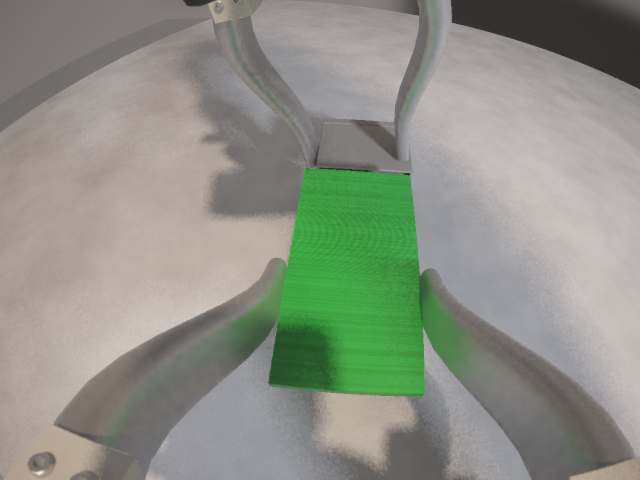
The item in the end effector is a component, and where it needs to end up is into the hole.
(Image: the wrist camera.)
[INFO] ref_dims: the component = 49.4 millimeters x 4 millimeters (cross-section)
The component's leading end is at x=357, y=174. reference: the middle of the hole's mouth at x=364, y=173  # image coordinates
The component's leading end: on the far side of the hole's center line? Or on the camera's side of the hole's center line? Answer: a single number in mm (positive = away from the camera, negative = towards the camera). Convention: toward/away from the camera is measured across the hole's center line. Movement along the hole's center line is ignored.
-18
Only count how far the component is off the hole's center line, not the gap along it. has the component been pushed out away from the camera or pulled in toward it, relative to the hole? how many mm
pulled in toward the camera, 18 mm
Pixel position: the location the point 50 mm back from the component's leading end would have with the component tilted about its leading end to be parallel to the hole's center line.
x=354, y=263
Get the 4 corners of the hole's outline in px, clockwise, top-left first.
x=318, y=167, x=410, y=173, x=409, y=179, x=318, y=173
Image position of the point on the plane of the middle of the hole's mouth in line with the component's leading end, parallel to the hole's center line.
x=358, y=147
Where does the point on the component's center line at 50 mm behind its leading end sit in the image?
x=354, y=263
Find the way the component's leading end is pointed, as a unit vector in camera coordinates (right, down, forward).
[0.09, -0.78, 0.62]
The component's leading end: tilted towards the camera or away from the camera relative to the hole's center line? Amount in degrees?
0°
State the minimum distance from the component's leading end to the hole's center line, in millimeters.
18 mm
